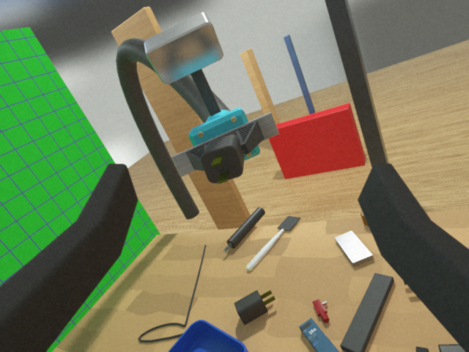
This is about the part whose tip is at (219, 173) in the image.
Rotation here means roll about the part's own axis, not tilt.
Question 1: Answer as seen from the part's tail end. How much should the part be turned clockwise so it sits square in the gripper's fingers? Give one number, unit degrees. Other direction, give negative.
+6
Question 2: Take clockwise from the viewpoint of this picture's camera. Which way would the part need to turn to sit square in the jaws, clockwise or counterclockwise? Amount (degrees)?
6° counterclockwise
